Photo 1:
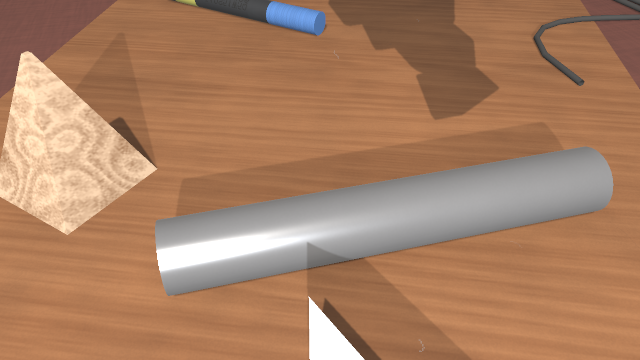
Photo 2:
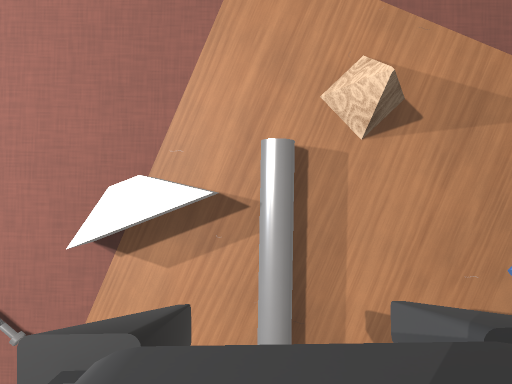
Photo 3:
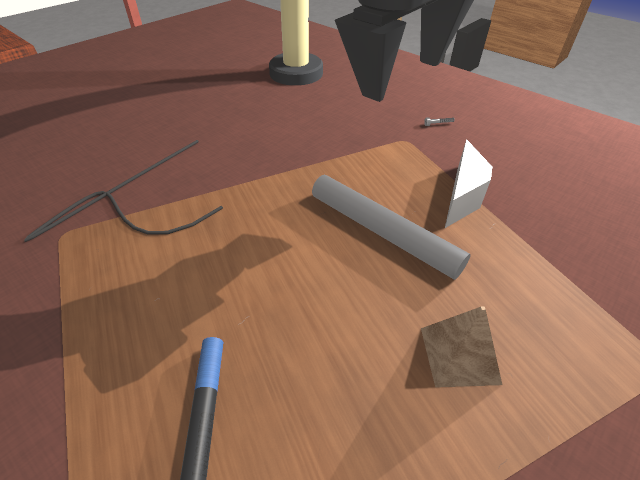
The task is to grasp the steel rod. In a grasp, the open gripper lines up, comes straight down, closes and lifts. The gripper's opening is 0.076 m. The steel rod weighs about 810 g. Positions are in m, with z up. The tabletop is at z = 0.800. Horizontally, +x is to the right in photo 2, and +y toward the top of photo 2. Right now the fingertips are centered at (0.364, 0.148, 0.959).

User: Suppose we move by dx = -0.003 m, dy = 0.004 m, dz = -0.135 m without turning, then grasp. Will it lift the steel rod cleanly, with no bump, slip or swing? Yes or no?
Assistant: No
